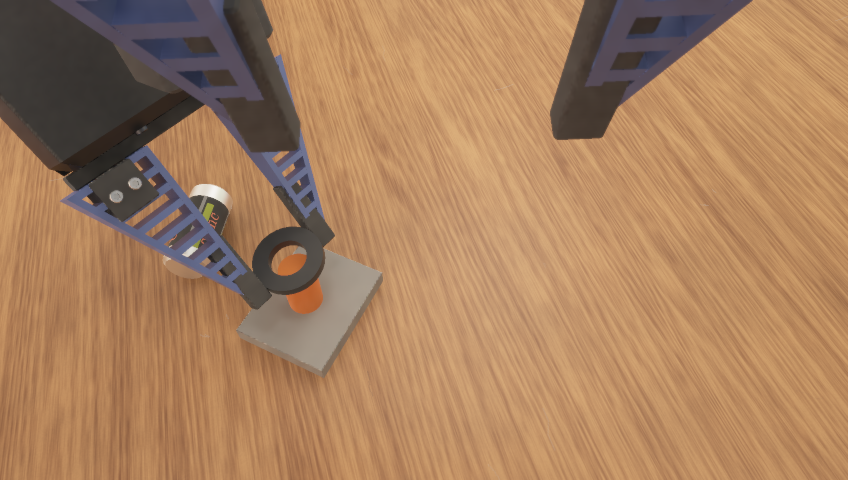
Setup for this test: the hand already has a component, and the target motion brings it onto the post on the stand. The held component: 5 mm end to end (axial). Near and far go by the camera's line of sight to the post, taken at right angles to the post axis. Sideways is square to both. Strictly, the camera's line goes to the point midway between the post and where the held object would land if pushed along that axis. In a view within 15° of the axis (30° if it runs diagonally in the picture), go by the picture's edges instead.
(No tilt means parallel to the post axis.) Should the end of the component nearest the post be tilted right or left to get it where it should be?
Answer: left

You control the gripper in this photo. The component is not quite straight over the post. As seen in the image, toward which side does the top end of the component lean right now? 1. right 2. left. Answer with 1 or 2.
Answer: 2

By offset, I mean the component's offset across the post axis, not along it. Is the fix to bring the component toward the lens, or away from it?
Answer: Toward the lens, 2.2 mm.

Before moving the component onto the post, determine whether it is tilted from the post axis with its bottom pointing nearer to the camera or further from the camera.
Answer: Further

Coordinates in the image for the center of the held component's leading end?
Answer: (290, 262)

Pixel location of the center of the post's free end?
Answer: (296, 268)

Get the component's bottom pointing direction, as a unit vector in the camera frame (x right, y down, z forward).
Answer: [0.09, 0.47, 0.88]

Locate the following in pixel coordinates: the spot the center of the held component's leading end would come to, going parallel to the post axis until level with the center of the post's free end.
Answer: (291, 266)
